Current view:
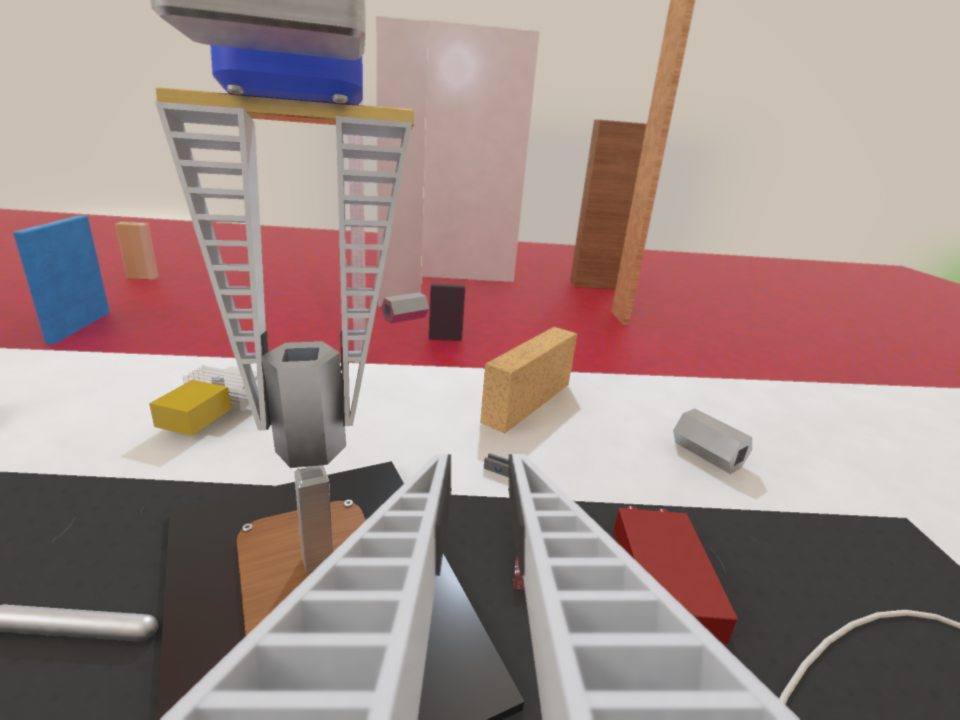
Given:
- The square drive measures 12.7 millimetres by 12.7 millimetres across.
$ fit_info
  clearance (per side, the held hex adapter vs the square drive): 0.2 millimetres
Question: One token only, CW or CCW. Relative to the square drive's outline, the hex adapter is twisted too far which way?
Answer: CW
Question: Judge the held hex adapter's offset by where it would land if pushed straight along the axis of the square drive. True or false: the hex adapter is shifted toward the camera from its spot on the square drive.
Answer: False
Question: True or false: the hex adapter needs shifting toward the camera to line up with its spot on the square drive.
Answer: True
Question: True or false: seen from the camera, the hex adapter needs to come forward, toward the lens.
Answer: True
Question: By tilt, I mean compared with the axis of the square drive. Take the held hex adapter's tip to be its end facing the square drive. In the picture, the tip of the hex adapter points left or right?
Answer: right
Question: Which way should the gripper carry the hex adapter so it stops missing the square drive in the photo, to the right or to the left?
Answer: It should carry it to the left.
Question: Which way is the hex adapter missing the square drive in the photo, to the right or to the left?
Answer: It's missing it to the right.
